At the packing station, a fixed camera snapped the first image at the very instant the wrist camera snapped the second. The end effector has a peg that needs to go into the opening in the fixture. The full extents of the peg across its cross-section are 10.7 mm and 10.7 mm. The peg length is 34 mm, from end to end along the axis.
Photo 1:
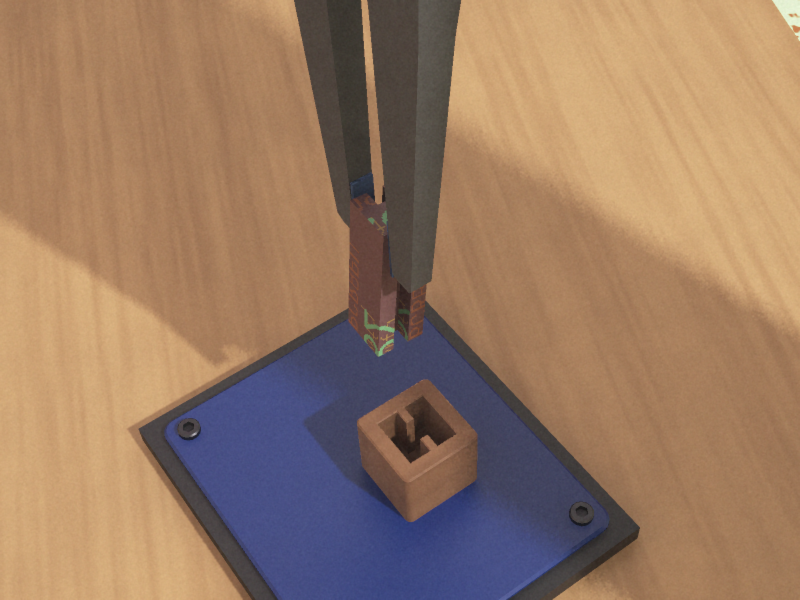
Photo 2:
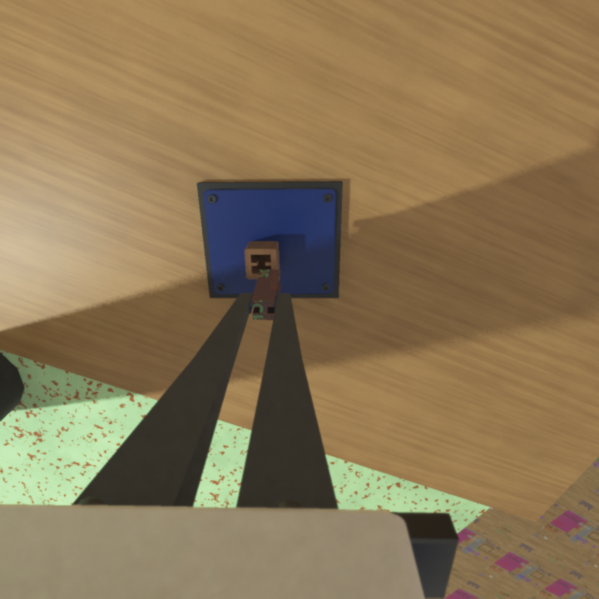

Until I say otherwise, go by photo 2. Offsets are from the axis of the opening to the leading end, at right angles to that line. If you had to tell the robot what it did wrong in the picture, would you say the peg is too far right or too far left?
I'd say it's too far right.

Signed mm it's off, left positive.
-7.4 mm

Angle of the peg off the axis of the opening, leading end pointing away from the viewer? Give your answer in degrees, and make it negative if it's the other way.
-5.2

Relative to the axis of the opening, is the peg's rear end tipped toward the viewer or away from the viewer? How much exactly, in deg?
Away, 5.2 degrees

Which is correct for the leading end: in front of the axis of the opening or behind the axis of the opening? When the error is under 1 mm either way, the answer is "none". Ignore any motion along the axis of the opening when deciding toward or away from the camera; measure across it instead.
In front

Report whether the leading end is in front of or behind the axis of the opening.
In front

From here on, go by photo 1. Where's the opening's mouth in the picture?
[416, 428]

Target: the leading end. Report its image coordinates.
[385, 327]

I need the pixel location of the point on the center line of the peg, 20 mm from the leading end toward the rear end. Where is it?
[388, 260]

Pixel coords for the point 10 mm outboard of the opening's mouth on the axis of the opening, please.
[415, 402]

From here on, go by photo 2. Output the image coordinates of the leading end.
[270, 278]

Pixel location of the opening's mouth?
[261, 264]

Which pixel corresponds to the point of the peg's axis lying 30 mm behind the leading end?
[264, 305]

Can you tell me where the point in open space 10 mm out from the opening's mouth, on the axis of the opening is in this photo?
[259, 269]

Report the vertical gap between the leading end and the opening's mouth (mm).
28.2 mm

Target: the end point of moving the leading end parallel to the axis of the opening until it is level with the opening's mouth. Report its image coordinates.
[274, 262]

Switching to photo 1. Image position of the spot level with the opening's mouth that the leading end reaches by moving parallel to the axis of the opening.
[391, 405]

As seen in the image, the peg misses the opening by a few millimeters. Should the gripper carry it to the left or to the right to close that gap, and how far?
To the right, 5.2 mm
